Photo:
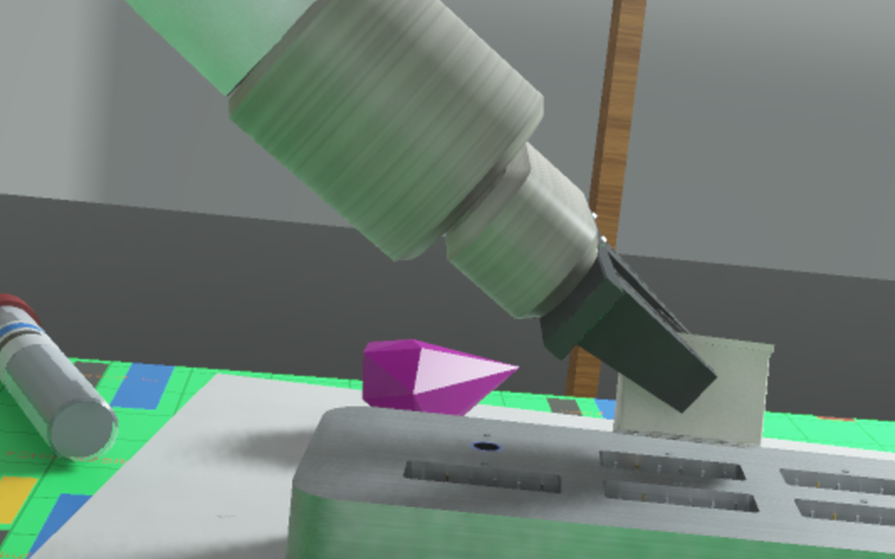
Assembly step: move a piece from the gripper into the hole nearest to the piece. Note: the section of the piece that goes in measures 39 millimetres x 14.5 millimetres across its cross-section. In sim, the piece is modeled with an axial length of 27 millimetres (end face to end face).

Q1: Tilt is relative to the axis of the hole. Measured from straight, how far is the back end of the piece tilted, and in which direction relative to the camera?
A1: 21°, away from the camera
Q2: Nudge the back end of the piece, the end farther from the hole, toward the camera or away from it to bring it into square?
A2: Toward the camera
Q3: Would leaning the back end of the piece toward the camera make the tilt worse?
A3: No
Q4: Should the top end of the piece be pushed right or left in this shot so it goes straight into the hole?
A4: Right.
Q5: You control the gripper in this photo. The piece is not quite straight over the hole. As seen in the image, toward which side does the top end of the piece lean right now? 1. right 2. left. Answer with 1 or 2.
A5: 2
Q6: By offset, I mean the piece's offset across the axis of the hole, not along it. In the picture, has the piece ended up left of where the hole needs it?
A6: No
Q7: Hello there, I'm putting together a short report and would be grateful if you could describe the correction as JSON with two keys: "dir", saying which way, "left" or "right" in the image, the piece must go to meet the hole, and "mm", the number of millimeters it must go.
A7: {"dir": "left", "mm": 3}
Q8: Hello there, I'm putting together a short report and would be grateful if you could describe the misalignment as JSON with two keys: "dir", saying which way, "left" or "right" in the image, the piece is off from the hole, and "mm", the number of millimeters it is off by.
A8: {"dir": "right", "mm": 3}
